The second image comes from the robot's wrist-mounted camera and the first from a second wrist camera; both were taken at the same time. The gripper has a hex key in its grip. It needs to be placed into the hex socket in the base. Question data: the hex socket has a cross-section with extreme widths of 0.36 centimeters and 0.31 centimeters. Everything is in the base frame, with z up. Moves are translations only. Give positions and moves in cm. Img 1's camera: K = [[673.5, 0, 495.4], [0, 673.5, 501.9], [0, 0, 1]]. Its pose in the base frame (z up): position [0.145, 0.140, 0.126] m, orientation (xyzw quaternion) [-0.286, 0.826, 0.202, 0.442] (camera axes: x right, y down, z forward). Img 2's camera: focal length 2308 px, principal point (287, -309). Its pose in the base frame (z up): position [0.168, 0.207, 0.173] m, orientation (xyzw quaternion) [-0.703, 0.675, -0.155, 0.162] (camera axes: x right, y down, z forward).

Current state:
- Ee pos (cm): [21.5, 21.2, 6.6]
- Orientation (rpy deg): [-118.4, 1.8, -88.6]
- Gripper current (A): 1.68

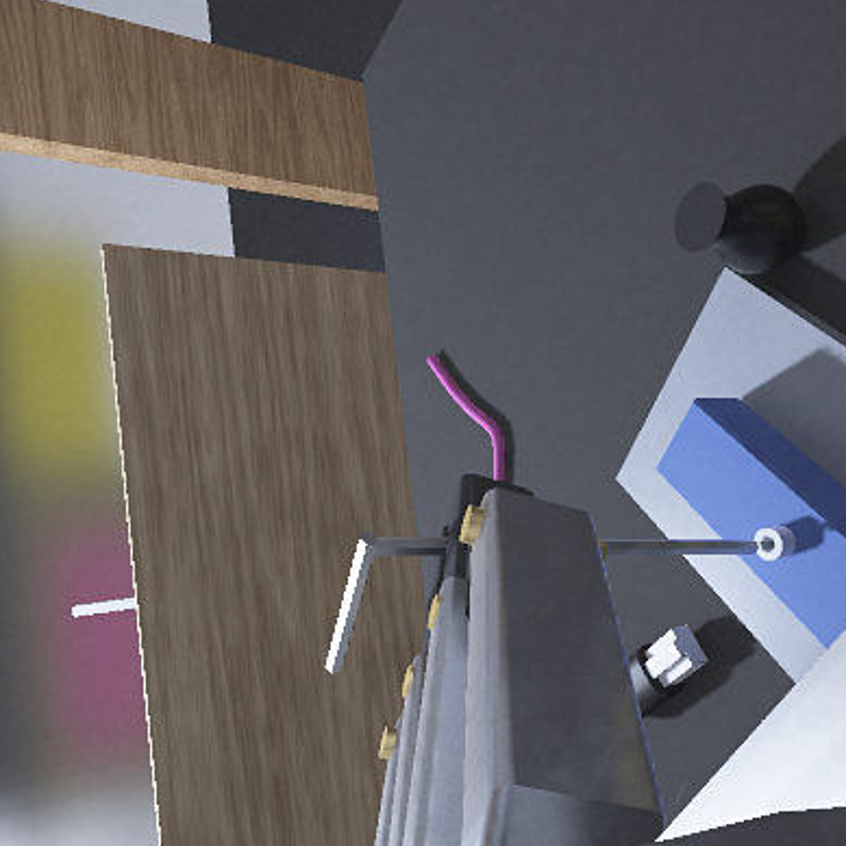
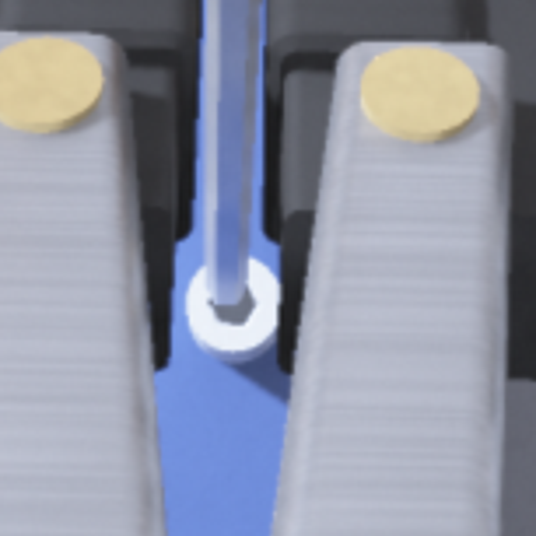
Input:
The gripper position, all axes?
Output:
[21.5, 21.2, 6.6]
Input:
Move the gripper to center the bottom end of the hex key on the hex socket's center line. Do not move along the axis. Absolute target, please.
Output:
[21.5, 21.1, 6.6]
